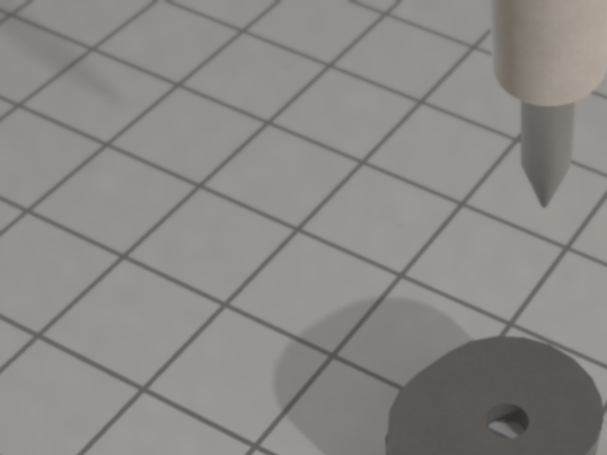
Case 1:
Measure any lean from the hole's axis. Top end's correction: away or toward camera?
away
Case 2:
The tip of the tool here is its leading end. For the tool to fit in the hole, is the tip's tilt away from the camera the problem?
Yes
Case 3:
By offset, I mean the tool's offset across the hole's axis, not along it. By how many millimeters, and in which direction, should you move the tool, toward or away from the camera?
2.3 mm toward the camera
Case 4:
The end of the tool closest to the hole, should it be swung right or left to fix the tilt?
It should be swung left.
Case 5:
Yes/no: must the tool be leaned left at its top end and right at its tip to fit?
no
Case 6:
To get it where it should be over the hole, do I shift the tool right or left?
left
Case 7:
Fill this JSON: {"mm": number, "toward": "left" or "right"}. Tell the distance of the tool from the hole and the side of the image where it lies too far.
{"mm": 1.3, "toward": "right"}
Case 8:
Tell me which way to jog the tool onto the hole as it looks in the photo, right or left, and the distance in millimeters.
Left, 1.3 millimeters
